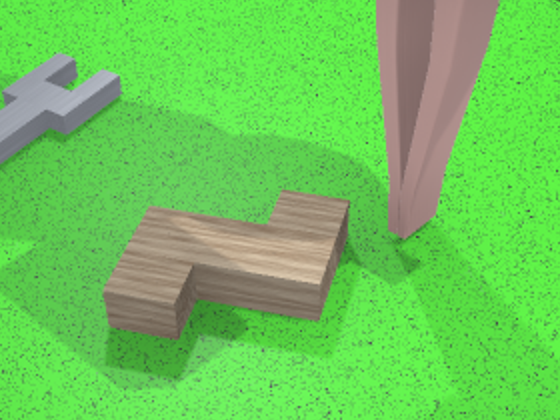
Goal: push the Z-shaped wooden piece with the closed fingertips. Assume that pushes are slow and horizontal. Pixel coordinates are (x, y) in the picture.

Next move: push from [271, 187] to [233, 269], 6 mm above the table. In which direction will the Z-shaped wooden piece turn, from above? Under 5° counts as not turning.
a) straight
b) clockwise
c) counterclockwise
a
